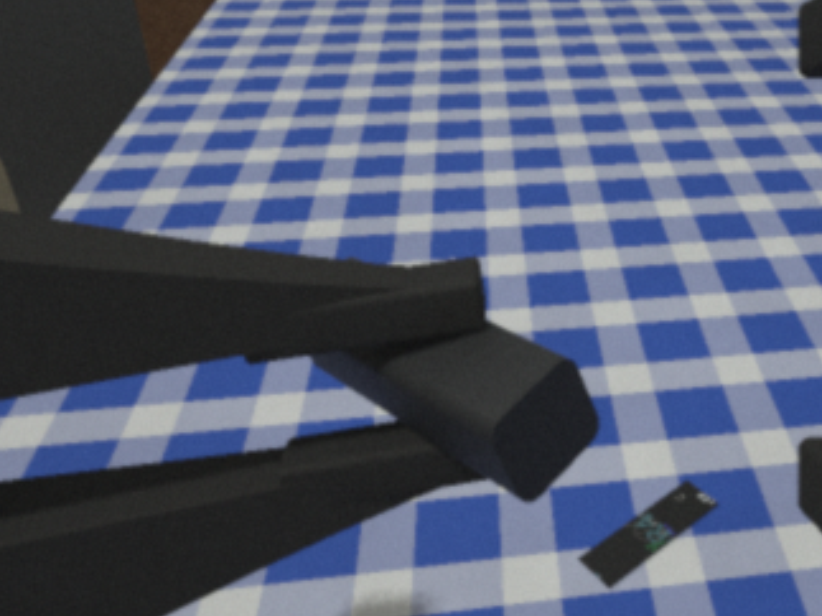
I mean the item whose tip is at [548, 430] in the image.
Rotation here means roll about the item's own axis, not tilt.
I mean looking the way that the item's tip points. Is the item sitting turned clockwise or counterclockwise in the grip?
Clockwise
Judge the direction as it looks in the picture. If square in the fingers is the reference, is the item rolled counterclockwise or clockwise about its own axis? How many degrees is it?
15° counterclockwise
